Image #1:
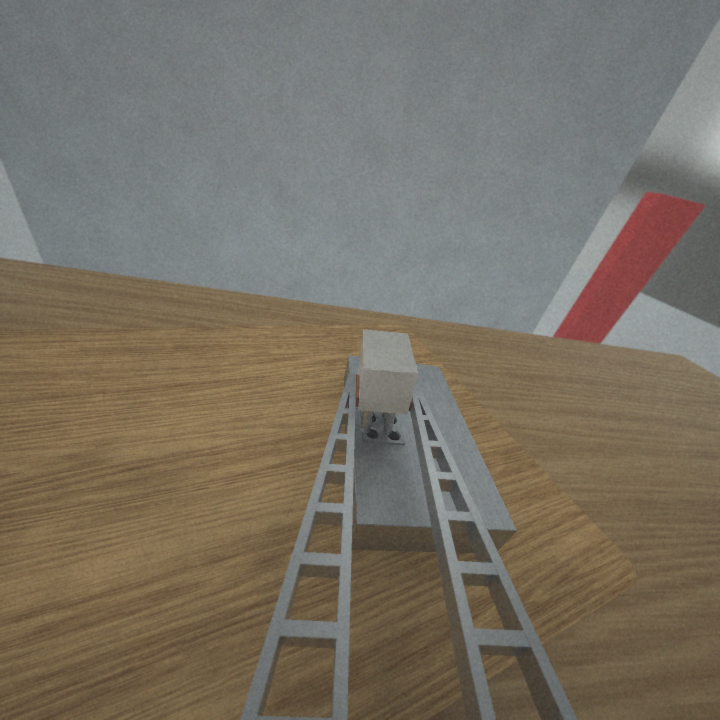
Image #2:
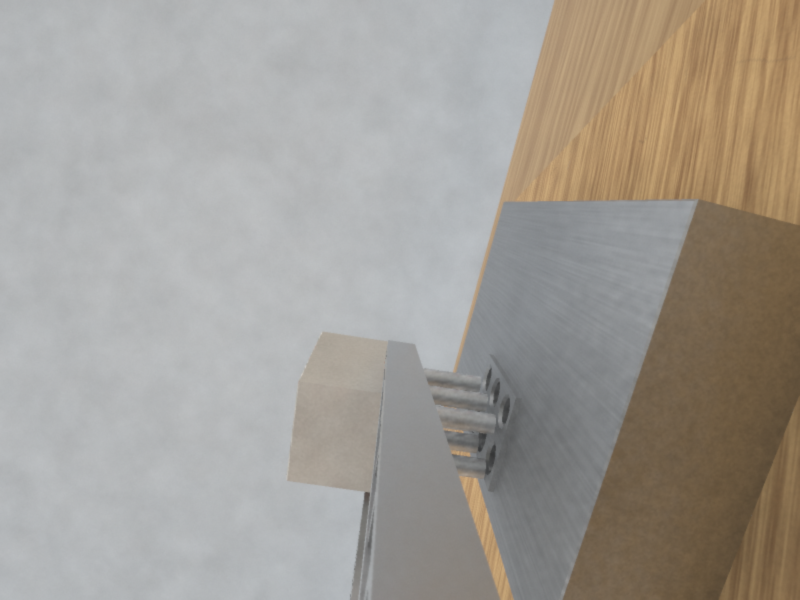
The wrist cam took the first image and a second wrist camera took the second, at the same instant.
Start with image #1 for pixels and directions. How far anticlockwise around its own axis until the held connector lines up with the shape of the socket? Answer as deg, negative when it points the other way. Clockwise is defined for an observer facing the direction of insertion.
4
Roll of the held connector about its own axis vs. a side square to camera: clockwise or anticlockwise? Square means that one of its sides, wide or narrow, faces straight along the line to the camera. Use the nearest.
anticlockwise
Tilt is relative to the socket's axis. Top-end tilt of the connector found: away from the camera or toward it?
The top end is tilted 2° toward the camera.
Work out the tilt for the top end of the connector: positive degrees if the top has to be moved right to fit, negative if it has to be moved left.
+5°
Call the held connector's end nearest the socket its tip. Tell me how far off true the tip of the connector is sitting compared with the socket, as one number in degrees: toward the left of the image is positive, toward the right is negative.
-5°
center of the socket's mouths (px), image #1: (380, 418)
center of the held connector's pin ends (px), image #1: (375, 415)
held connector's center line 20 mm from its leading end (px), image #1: (380, 389)
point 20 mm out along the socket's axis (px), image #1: (389, 392)
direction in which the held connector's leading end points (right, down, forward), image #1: [-0.10, 0.82, 0.57]
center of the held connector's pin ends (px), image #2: (481, 423)
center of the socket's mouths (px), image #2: (488, 414)
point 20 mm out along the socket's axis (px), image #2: (413, 397)
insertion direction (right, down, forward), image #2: [0.97, 0.24, 0.05]
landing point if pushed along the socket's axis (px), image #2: (484, 424)
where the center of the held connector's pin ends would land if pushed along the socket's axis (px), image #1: (375, 416)
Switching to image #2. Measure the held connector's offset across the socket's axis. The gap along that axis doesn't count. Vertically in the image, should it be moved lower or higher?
Higher
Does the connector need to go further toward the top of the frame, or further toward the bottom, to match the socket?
Further toward the top
